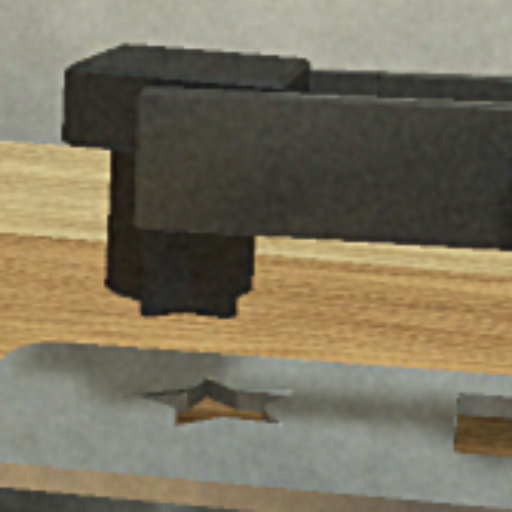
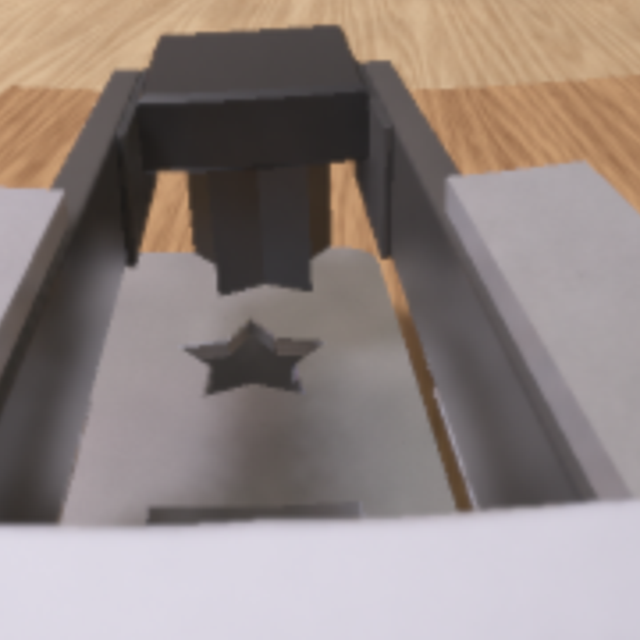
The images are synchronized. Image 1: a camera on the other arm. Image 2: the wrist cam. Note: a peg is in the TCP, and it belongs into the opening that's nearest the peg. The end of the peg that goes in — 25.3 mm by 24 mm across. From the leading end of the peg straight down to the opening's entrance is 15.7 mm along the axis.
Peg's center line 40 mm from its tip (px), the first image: [194, 64]
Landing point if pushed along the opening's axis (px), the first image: [179, 393]
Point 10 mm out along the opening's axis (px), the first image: [218, 342]
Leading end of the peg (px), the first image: [181, 302]
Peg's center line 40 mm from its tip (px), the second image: [250, 60]
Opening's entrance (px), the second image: [252, 357]
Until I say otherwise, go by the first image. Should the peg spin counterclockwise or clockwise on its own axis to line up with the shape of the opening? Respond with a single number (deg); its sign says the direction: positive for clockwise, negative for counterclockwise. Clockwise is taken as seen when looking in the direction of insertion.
0
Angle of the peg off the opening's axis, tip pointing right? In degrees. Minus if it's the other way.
-2
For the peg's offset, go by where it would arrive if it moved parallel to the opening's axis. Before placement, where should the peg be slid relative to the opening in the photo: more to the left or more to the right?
It should be slid more to the right.
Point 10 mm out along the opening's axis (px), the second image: [250, 313]
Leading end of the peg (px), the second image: [264, 266]
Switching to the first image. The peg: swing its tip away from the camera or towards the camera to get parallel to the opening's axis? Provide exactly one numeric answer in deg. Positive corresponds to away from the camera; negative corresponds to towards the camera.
-2
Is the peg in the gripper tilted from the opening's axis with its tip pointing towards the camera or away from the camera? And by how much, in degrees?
Away, 2°
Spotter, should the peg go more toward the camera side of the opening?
Yes
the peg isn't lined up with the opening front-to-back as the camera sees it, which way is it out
back, away from the camera
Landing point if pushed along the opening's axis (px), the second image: [266, 336]
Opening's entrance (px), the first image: [217, 401]
